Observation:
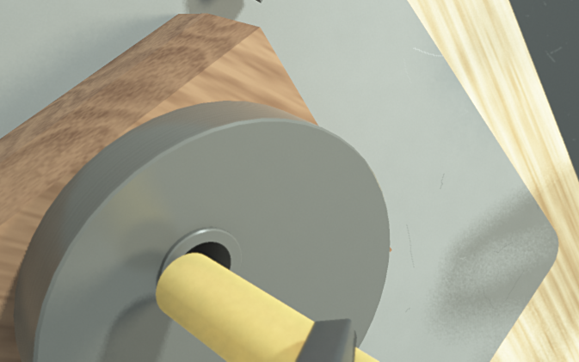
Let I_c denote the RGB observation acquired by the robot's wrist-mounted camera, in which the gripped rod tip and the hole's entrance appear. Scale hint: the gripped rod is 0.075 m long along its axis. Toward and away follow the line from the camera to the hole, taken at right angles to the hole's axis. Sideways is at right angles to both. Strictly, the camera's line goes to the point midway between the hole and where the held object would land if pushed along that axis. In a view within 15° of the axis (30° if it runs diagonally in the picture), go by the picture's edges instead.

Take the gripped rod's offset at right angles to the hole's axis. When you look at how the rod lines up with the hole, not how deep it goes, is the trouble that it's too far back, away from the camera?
No

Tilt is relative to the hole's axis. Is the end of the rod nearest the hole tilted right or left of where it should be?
left

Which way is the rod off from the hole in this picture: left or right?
left

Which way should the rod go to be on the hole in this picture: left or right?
right

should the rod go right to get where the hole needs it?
yes
